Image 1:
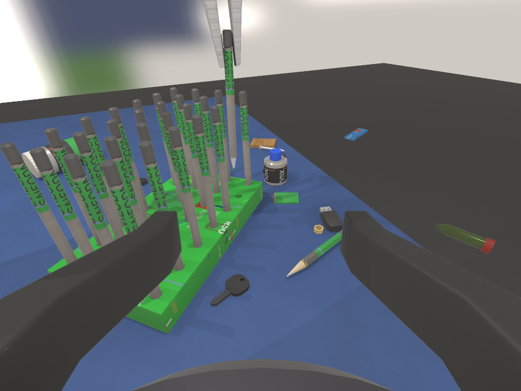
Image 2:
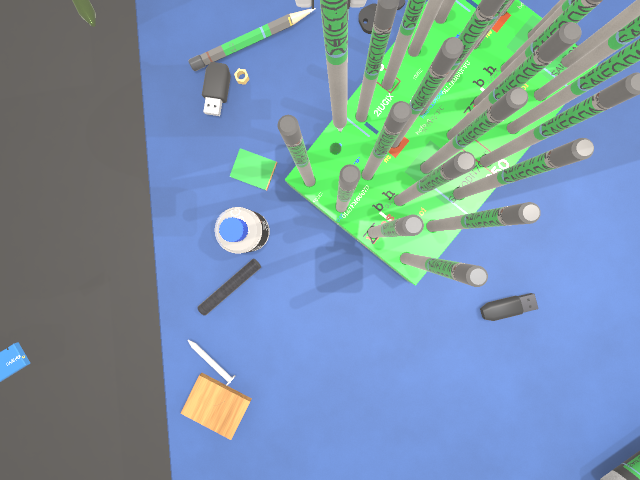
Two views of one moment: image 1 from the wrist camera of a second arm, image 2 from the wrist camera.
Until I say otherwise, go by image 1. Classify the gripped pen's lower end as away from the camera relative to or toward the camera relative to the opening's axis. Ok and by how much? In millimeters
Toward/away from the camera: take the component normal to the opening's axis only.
0.9 mm toward
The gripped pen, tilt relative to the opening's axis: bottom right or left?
left
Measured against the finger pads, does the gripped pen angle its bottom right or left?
left
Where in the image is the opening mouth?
(238, 195)
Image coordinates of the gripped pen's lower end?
(234, 171)
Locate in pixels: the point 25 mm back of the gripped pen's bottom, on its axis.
(232, 150)
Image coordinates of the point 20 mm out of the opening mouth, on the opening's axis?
(237, 181)
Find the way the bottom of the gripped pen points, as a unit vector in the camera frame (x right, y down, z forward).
[-0.01, 0.85, 0.53]
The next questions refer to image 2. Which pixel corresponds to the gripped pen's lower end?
(340, 132)
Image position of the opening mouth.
(335, 148)
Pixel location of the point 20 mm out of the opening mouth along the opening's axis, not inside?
(335, 139)
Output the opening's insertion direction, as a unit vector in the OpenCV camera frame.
[0.04, 0.00, 1.00]
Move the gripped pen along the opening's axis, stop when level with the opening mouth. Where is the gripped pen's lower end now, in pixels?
(339, 147)
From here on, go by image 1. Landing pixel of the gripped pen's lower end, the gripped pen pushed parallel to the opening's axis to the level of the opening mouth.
(236, 196)
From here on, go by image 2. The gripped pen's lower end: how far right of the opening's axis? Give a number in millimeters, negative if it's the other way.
2.7
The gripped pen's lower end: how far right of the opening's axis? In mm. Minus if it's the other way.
2.7
